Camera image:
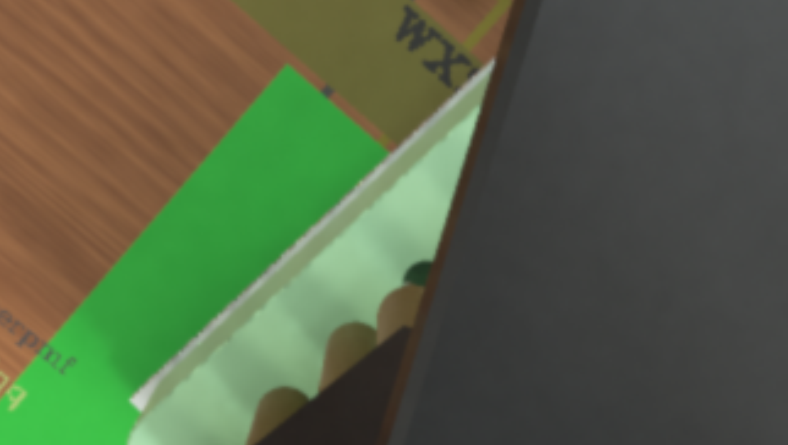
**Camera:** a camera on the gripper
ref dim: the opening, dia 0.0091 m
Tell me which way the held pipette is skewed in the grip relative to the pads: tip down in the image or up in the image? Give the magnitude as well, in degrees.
2° down

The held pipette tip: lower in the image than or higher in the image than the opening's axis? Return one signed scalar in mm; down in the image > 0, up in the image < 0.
-1.0

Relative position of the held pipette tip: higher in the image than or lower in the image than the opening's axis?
Higher

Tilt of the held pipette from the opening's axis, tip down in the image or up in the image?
Down

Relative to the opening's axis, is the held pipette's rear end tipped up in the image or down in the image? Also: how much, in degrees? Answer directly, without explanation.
2° up

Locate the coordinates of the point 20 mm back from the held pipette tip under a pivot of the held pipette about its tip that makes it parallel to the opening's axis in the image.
[408, 311]

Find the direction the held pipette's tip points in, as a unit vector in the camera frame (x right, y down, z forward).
[-0.01, -0.18, 0.98]

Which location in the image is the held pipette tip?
[407, 285]

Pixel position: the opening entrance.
[426, 284]

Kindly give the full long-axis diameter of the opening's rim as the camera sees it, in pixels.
49

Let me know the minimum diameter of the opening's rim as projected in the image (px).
48

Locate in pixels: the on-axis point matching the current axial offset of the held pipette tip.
[427, 291]

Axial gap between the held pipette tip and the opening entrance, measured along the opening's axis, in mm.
Can't tell exactly when looking along the axis: probably 0 to 12 mm. A look from the side would help.

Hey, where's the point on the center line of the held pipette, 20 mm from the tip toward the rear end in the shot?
[409, 306]

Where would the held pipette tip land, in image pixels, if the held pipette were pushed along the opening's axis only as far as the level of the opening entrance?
[407, 278]

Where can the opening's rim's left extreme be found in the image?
[402, 284]
